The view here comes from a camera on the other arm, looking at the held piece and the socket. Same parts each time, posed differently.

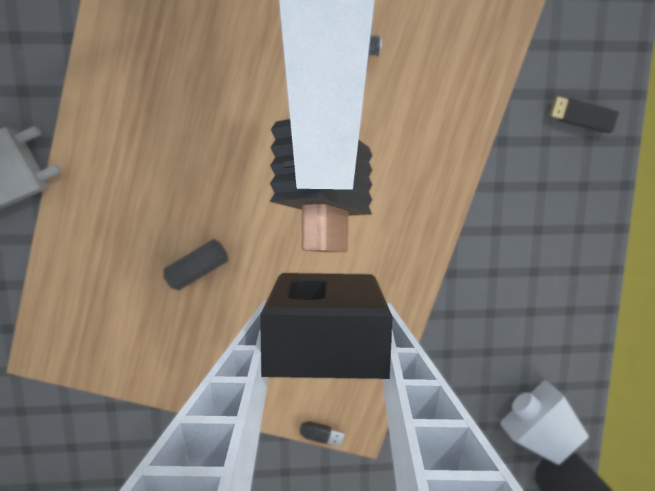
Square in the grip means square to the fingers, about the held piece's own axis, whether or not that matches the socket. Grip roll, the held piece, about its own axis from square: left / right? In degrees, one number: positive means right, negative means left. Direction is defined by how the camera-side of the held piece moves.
-27
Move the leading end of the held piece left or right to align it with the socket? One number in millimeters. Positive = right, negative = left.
-6
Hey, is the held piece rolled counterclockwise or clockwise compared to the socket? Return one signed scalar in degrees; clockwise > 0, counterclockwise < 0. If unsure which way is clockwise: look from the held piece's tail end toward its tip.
27
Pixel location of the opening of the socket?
(307, 288)
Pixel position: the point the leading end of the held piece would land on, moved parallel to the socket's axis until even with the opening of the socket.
(325, 286)

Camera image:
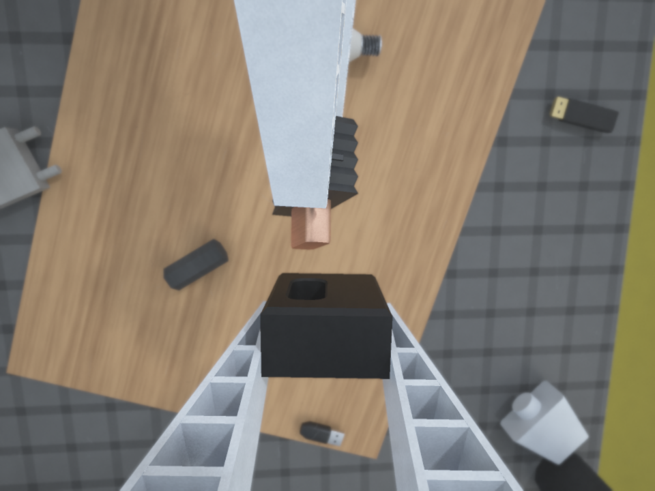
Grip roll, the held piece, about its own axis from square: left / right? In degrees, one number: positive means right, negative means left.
28
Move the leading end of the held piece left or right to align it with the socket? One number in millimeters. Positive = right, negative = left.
-1
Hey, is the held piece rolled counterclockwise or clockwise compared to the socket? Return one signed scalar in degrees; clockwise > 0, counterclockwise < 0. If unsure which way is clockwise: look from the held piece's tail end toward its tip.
-21
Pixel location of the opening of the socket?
(307, 288)
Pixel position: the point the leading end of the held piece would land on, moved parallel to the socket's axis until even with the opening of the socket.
(309, 283)

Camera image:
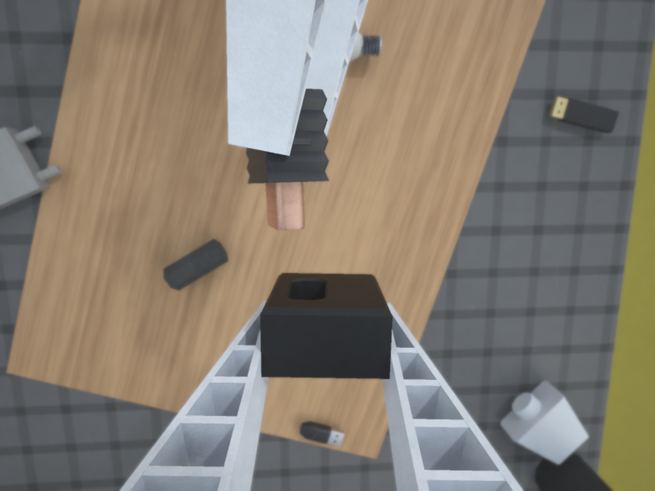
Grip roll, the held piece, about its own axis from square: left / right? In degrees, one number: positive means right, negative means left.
27
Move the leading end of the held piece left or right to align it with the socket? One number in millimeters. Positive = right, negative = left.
8
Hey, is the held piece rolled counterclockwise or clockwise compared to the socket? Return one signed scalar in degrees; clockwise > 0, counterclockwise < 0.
-18
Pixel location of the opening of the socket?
(307, 288)
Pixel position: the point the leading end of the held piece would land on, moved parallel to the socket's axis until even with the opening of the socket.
(285, 287)

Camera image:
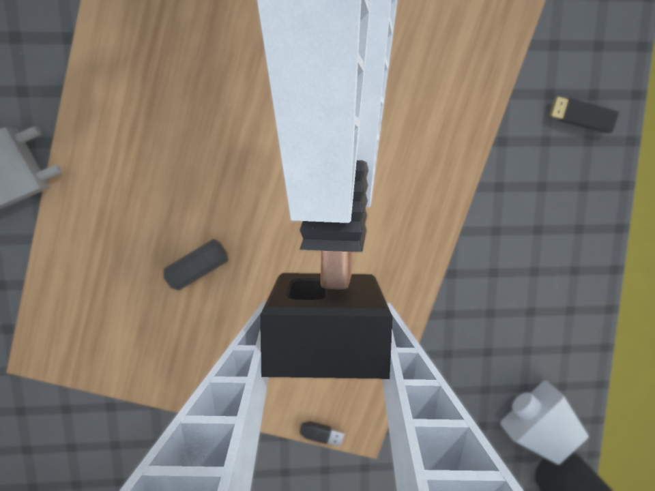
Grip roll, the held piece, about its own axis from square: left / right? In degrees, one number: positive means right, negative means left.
6
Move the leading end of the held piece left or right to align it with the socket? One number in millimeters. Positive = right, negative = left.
-10
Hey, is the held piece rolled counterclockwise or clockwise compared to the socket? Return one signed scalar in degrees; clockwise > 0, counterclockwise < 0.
7
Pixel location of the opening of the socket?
(307, 288)
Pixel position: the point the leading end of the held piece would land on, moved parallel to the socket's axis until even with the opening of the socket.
(336, 288)

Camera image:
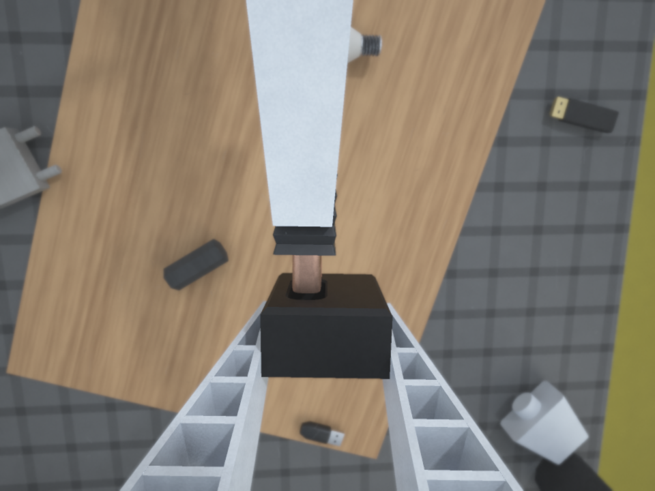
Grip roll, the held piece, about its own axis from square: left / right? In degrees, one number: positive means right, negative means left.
0
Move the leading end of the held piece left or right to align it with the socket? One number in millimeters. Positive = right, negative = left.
0
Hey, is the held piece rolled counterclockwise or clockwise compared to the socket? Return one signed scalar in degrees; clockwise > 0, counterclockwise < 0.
0
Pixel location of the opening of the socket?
(307, 288)
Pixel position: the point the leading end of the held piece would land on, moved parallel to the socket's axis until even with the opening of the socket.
(307, 288)

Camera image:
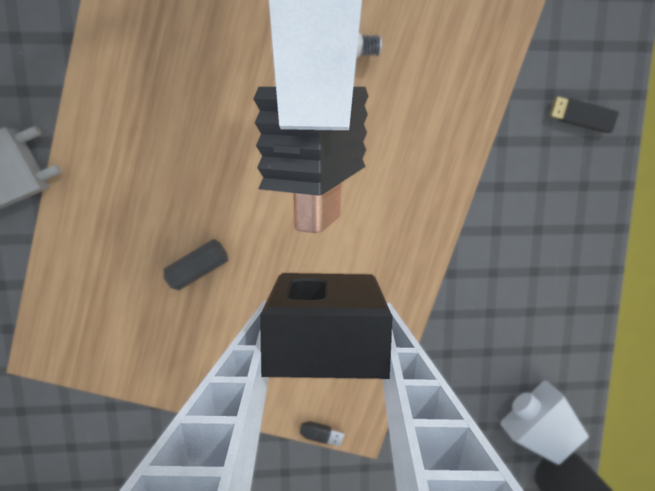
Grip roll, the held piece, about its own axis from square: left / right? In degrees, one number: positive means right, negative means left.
-21
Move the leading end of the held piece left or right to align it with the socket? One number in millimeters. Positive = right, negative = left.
-3
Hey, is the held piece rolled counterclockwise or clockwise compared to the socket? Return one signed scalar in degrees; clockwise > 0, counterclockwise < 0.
20
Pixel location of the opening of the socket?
(307, 288)
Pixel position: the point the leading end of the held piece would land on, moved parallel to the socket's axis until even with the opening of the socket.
(317, 293)

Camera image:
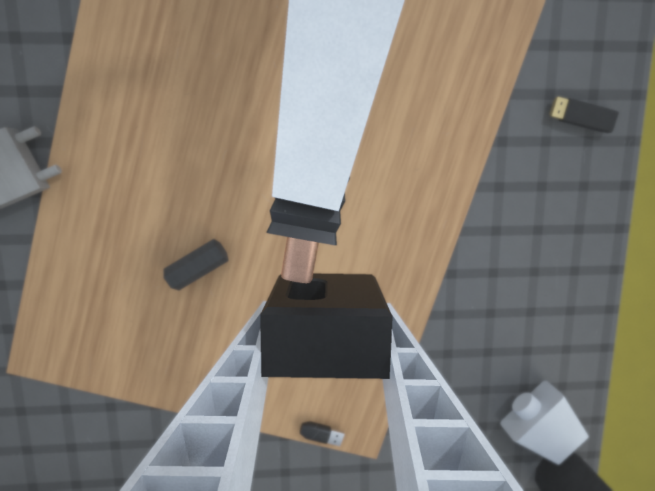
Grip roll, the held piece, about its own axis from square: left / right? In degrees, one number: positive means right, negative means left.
0
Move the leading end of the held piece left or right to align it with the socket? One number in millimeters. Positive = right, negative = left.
3
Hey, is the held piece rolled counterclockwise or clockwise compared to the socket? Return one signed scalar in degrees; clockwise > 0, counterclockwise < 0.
0
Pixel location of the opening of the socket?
(307, 288)
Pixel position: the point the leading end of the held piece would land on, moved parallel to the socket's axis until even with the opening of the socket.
(298, 299)

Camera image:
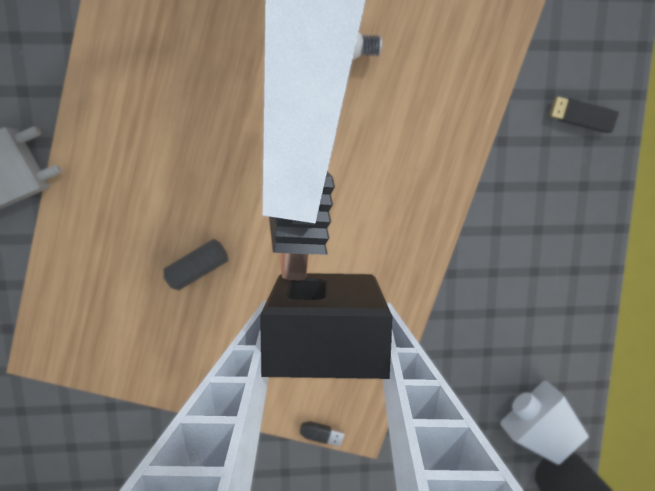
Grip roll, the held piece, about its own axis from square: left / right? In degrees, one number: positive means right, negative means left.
11
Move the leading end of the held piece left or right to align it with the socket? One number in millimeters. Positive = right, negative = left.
6
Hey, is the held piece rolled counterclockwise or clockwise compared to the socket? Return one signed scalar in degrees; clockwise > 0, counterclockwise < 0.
-10
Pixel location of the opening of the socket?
(307, 288)
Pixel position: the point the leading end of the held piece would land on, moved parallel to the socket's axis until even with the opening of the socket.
(292, 274)
